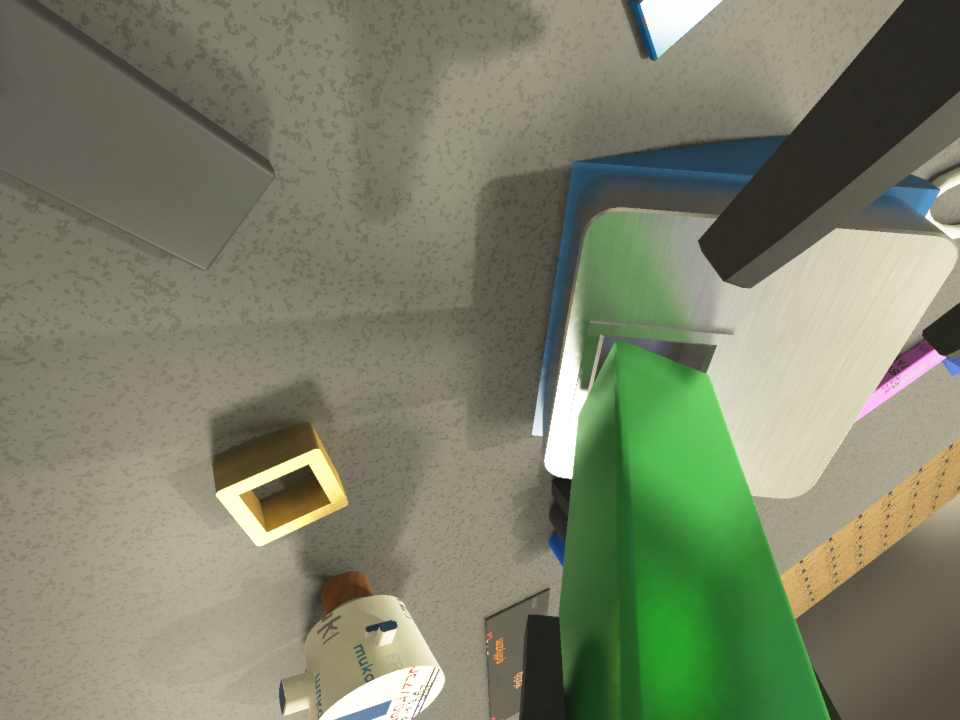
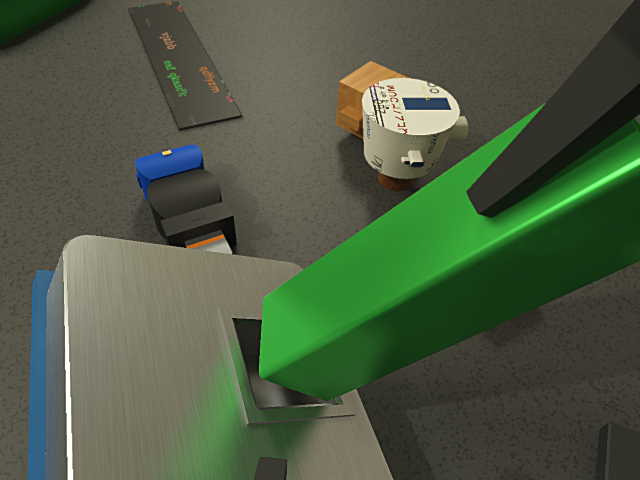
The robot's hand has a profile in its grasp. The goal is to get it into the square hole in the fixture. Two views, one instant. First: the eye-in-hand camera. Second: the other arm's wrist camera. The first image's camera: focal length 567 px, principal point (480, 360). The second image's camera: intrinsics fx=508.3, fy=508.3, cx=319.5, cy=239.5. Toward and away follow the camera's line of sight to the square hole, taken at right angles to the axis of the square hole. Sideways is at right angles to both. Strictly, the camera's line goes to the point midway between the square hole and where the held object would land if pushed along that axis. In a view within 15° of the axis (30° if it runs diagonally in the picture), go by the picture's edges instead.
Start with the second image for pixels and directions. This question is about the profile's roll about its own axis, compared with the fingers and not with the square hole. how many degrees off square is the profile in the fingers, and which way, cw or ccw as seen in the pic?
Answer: 14.9° cw
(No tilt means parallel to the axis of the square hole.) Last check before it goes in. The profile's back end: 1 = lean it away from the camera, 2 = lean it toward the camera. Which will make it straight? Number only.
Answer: 1
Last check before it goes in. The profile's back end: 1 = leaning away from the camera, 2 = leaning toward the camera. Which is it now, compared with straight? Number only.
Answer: 2
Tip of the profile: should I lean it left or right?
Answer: Right.
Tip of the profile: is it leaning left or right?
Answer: Left.
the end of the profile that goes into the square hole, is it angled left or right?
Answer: left
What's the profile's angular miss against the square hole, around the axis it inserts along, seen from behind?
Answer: 14.0 degrees clockwise
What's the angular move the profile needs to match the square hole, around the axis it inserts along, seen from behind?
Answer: 14.0 degrees counterclockwise
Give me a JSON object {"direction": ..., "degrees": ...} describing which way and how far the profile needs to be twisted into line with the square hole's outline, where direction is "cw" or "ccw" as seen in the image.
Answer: {"direction": "ccw", "degrees": 14.0}
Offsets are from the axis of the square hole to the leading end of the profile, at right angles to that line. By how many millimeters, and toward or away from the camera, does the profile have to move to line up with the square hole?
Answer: 2.2 mm toward the camera.
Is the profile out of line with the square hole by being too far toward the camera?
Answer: No
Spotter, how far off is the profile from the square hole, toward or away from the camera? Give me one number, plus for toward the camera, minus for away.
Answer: -2.2 mm
